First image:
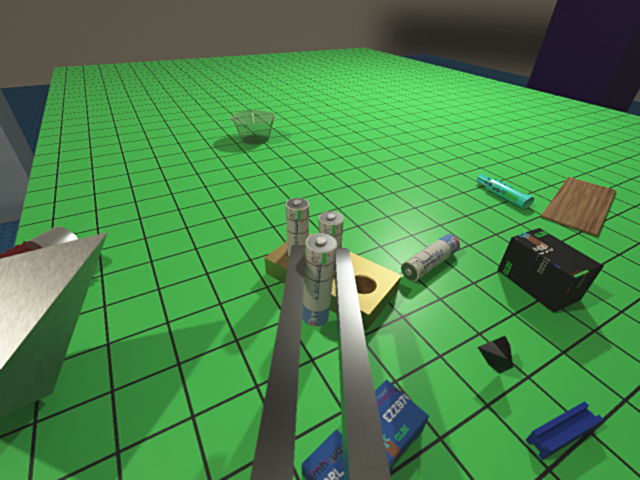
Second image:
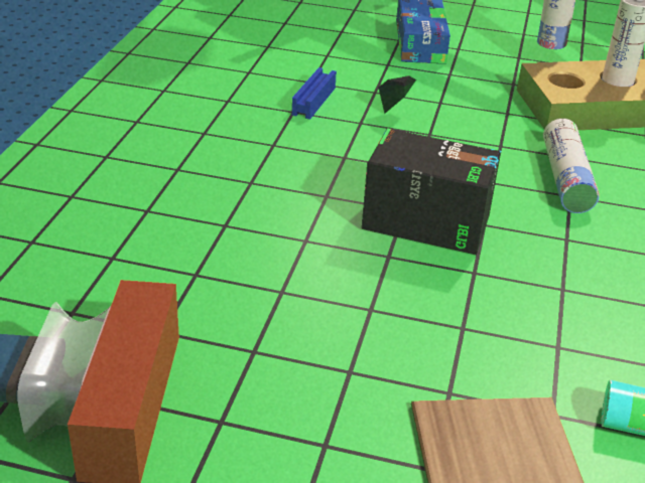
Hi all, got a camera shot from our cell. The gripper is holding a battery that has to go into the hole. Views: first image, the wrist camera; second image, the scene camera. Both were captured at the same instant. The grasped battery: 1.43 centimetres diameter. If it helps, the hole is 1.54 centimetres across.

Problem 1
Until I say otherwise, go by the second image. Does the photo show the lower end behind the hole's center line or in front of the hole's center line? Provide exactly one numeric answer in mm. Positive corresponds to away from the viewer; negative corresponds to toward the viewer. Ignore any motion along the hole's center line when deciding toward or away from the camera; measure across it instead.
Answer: 36.8
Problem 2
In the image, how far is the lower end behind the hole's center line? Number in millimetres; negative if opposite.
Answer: 36.8
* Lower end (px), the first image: x=315, y=316
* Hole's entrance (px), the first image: x=362, y=284
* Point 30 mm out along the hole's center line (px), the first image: x=368, y=244
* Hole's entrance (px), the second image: x=566, y=79
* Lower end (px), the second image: x=551, y=43
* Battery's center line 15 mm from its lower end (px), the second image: x=557, y=14
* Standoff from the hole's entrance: 0.4 mm
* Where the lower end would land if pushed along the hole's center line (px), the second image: x=551, y=44
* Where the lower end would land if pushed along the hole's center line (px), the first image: x=315, y=316
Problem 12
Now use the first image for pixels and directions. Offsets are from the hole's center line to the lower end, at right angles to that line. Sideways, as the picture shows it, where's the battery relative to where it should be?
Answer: Too far left
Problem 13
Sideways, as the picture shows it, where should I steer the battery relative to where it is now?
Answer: Further right
